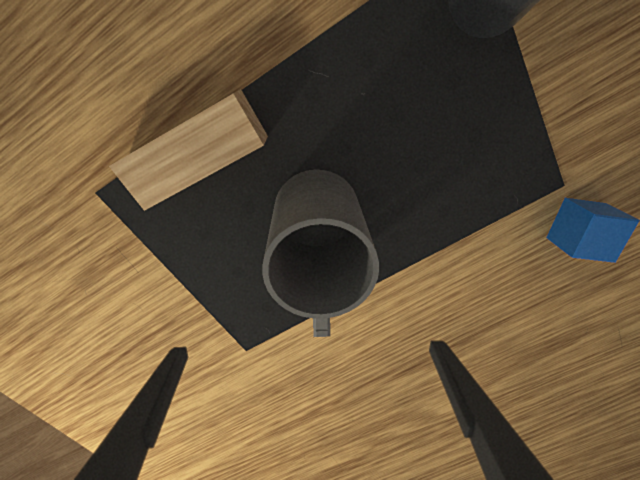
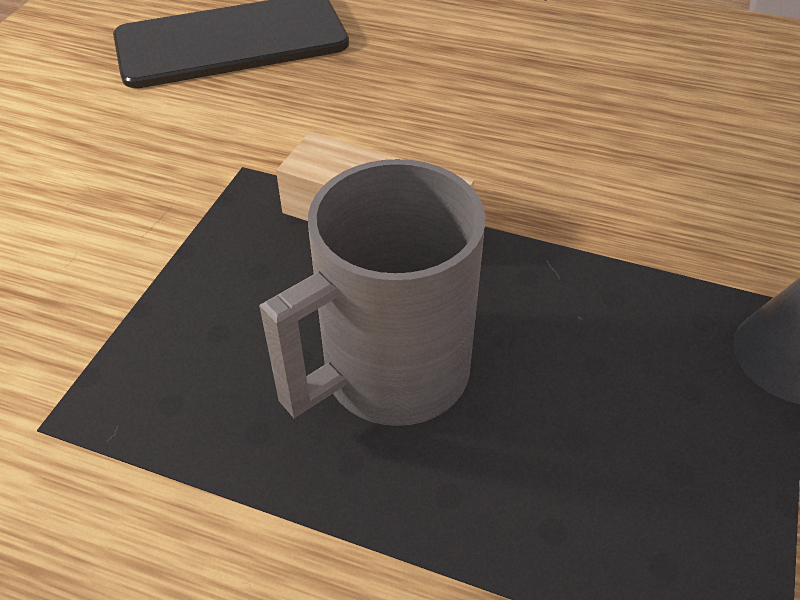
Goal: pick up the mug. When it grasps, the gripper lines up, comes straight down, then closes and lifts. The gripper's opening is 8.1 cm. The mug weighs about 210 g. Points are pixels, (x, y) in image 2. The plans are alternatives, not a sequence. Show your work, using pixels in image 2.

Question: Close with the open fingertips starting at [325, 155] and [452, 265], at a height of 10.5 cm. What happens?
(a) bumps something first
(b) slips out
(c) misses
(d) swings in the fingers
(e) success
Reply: Way in: clear.
Between the pads: nothing. They close 0.7 cm short of it.
Answer: c

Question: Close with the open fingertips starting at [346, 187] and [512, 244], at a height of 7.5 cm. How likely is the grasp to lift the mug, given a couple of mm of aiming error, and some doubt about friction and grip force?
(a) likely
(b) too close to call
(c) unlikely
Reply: Way in: clear.
The fingers overlap it by 2.3 cm from their tips.
They meet a corner or a slope.
That's too steep for friction to hold.
Answer: c

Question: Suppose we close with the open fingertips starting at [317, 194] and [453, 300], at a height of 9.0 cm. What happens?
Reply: Way in: clear.
The fingers overlap it by 0.8 cm from their tips.
Width at the pads: 6.7 cm
Once gripped, the pads press on it about 20° from head-on.
Weight: about 210 g
Center of mass: [386, 313], 0.5 cm horizontally from the middle of where it's gripped
The pads can hold that.
Answer: It's held firmly, and lifts cleanly.

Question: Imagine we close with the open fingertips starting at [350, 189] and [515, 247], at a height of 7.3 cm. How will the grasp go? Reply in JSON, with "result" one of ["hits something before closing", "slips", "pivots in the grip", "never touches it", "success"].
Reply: Way in: clear.
The fingers overlap it by 2.5 cm from their tips.
They meet a corner or a slope.
That's too steep for friction to hold.
Answer: {"result": "slips"}

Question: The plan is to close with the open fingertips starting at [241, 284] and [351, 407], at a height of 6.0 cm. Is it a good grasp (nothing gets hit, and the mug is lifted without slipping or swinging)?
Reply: Way in: clear.
The fingers overlap it by 2.6 cm from their tips.
Width at the pads: 1.1 cm
Once gripped, the pads press on it head-on.
Weight: about 210 g
Center of mass: [386, 313], 4.8 cm horizontally from the middle of where it's gripped
The pads can hold that.
Answer: Yes.
